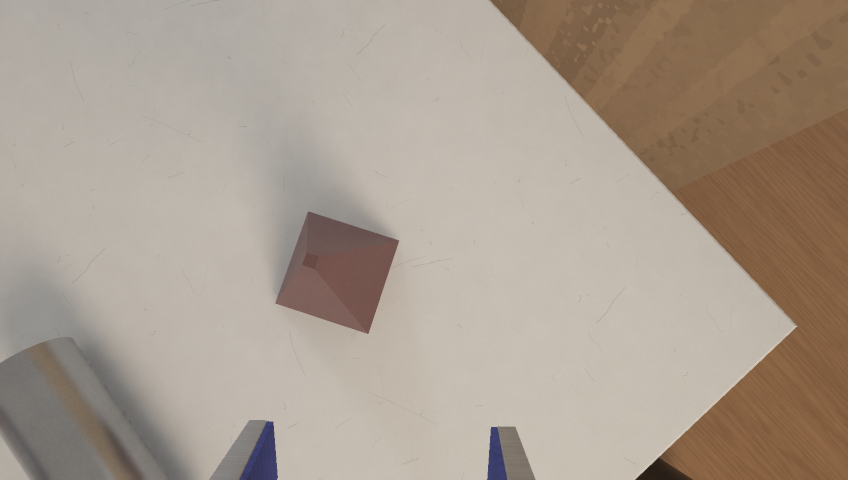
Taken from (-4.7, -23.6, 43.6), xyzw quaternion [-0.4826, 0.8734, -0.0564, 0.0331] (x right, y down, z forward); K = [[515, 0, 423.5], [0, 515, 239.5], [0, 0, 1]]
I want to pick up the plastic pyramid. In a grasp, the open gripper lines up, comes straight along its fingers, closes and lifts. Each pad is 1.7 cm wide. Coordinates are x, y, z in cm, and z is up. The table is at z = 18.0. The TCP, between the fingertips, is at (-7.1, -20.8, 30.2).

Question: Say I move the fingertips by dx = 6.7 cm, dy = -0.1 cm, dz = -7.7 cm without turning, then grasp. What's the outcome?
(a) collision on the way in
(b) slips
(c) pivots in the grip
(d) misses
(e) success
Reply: e

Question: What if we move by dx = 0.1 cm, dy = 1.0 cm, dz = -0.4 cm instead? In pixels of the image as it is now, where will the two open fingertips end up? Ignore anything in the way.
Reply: (246, 462) and (453, 468)

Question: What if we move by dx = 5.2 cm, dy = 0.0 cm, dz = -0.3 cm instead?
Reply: (181, 274) and (380, 278)

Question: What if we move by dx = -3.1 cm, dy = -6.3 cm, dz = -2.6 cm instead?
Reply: (534, 401) and (711, 406)

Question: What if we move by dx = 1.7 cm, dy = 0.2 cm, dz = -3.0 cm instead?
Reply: (271, 376) and (441, 380)

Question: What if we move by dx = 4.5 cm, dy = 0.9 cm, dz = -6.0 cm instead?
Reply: (241, 312) and (383, 316)
